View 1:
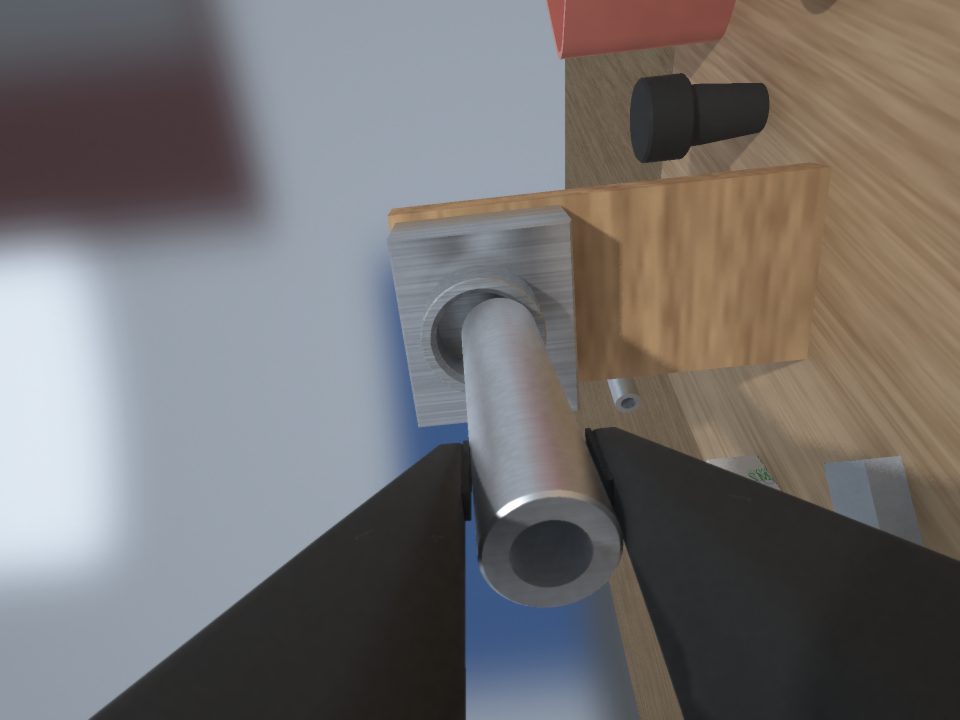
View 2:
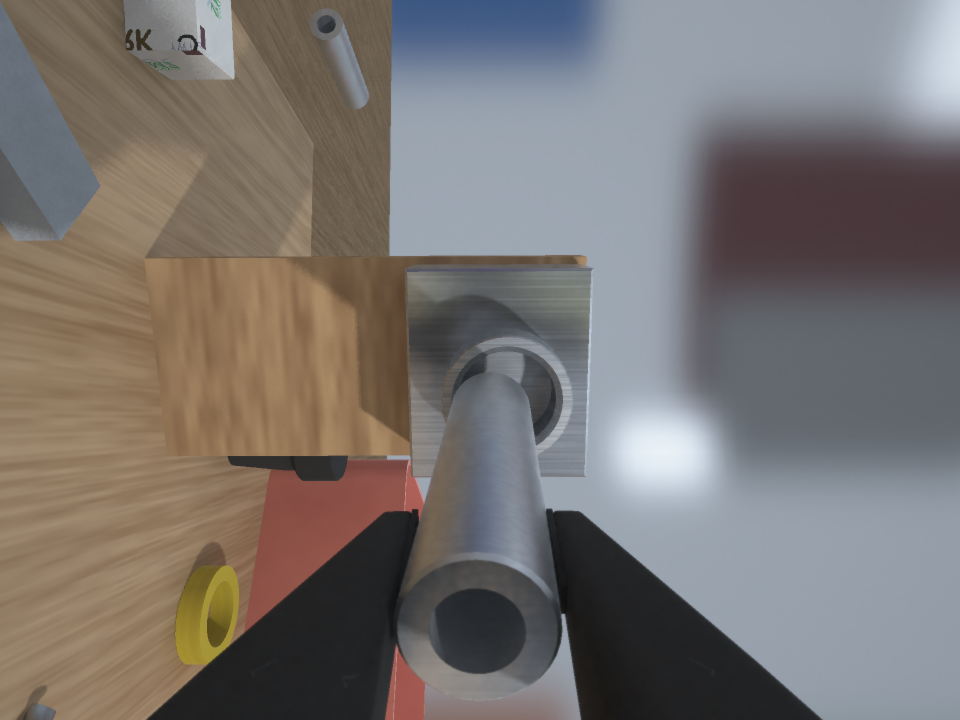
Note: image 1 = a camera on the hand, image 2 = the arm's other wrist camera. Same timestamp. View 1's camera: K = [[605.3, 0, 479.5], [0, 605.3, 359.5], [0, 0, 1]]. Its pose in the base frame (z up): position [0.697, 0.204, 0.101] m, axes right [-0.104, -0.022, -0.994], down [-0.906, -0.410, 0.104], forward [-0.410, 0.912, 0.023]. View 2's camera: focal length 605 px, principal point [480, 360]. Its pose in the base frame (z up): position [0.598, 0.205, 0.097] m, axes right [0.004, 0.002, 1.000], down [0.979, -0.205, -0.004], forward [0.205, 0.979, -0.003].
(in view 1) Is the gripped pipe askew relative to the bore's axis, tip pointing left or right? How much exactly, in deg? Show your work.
Tip at [499, 334]
50 mm back along its center line: [522, 434]
If it were straight, that would be at [513, 440]
The difference has a component of 9.7 px right
At about 5.73 px/mm, that's 9.7 / 5.73 = 1.7 mm
Its back end leans asin(1.7 / 50) = 2° that way, so its tip points left
So: Left, 2 deg

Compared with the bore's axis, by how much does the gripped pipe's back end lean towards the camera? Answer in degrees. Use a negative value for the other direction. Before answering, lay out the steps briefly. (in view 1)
If it were straight, the gripped pipe would be seen about 22° from end-on
It's seen about 21° from end-on
Its back end leans 22 - 21 = 1° towards the camera, so its tip points away from the camera
So: +1

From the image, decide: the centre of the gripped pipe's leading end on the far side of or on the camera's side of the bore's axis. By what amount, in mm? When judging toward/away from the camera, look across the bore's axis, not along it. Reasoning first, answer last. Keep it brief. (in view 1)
View 1: tip at [499, 334], bore at [483, 339]
View 2: tip at [490, 410], bore at [507, 401]
Let g be the gap along the axis, d the offset away from view 1's camera, and s the offset to the right in view 1
s ≈ 4.1 mm
In view 1 it looks -1.0 mm out along the axis: 0.38 g + 0.92 d - 0.03 s = -1.0
In view 2 it looks 1.6 mm out along the axis: 0.27 g - 0.95 d - 0.15 s = 1.6
Solving: g = 2.0 mm, d = -1.8 mm
So: Camera's side, 1.8 mm

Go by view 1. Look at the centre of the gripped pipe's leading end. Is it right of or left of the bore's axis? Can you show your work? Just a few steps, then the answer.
Tip at [499, 334], bore at [483, 339]
Gap along the axis ≈ 1.9 mm
Pushed straight in, it lands at [498, 331]
Its miss has a component of 16.0 px right
Scale that way ≈ 3.94 px/mm
Offset = 16.0 / 3.94 = 4.1 mm
So: Right
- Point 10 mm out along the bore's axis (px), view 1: [484, 355]
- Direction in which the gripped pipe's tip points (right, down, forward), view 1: [-0.05, -0.39, 0.92]
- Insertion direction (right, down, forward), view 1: [-0.02, -0.41, 0.91]
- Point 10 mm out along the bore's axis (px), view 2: [509, 413]
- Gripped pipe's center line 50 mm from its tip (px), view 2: [484, 505]
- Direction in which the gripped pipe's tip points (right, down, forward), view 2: [0.04, -0.22, 0.97]
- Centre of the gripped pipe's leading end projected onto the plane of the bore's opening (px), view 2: [490, 408]
